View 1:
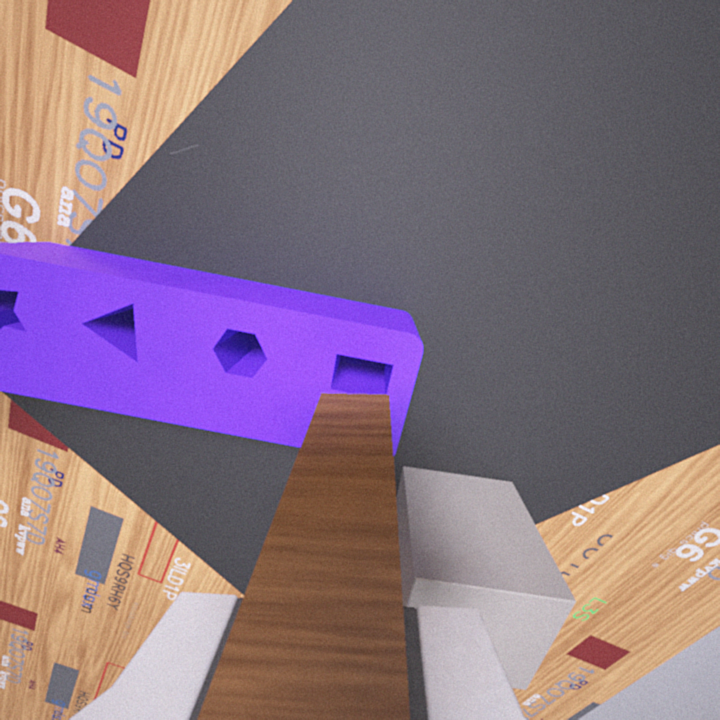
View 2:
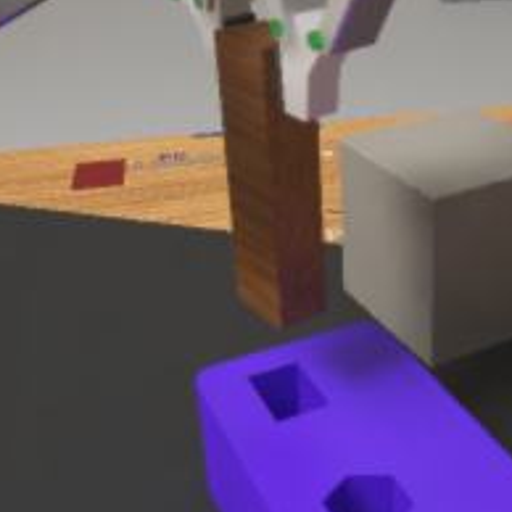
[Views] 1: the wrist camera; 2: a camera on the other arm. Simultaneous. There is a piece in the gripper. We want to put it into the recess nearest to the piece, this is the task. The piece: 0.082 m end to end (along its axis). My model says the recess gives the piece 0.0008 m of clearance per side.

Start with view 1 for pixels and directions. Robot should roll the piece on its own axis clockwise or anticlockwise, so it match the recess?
clockwise
